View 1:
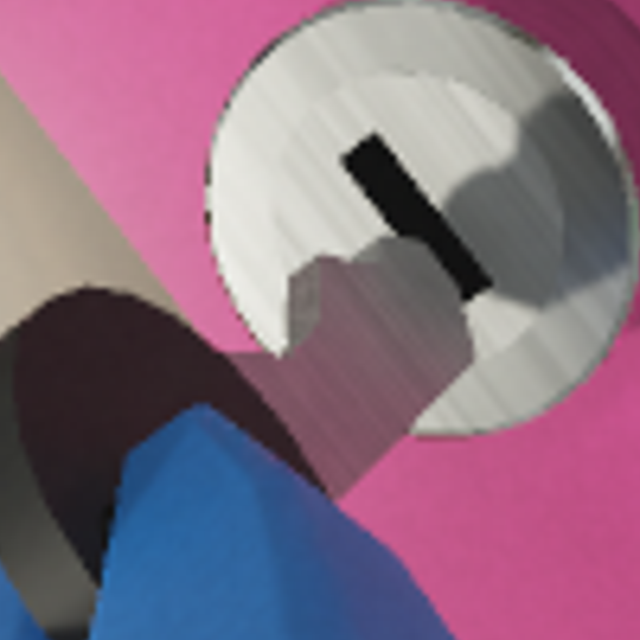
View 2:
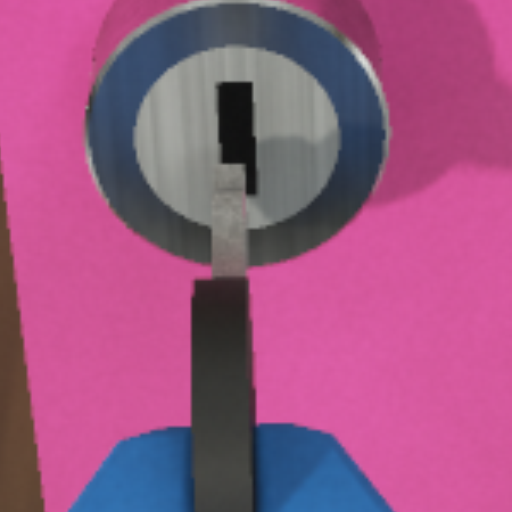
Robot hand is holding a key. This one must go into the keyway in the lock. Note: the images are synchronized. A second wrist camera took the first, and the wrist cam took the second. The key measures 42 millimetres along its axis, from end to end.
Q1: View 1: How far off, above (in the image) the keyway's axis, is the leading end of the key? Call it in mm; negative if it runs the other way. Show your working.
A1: Tip at (424, 276), keyway at (415, 220)
Gap along the axis ≈ 1.8 mm
Pushed straight in, it lands at (436, 265)
Its miss has a component of 41.9 px toward the bottom of the picture
Scale that way ≈ 20.0 px/mm
Offset = 41.9 / 20.0 = 2.1 mm
Answer: -2.1
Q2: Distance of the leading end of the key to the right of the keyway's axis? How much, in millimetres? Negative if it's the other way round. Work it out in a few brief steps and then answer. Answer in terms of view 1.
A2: Tip at (424, 276), keyway at (415, 220)
Gap along the axis ≈ 1.8 mm
Pushed straight in, it lands at (436, 265)
Its miss has a component of 21.0 px right
Scale that way ≈ 20.0 px/mm
Offset = 21.0 / 20.0 = 1.0 mm
Answer: 1.0
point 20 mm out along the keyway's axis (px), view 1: (269, 350)
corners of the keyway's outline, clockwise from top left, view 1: (337, 159), (376, 129), (495, 283), (455, 312)
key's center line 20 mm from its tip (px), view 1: (277, 413)
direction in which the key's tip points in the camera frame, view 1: [0.36, -0.19, 0.91]
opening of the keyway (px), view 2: (237, 140)
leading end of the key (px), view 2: (230, 180)
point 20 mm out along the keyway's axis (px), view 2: (236, 283)
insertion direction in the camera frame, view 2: [-0.02, -0.53, 0.85]
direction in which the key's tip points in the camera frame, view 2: [-0.02, -0.53, 0.85]
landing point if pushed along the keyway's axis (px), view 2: (230, 168)
